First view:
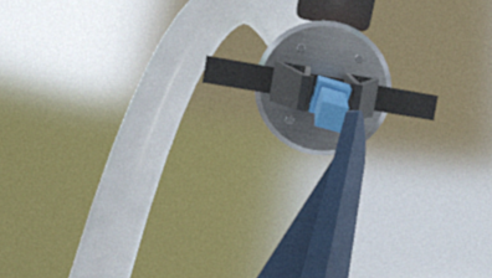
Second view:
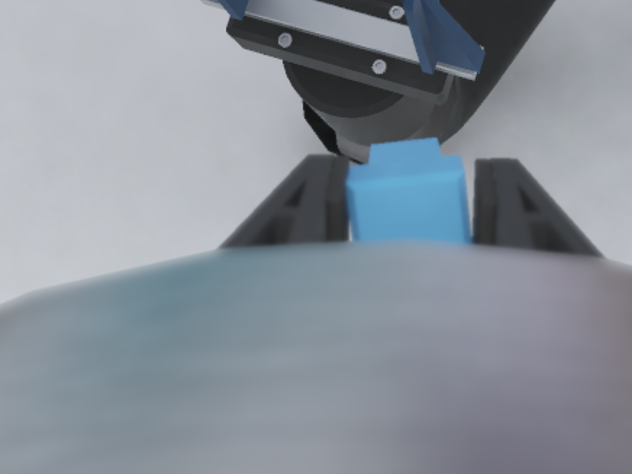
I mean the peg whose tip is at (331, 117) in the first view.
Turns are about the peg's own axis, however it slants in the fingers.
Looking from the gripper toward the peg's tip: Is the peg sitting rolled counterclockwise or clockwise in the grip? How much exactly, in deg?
Counterclockwise, 7 degrees
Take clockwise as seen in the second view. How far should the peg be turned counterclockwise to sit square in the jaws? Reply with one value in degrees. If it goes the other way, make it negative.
-7
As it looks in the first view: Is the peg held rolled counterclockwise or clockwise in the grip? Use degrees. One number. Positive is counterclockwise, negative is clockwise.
-7
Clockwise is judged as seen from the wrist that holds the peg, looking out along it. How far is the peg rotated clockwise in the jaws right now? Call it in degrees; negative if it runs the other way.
-7
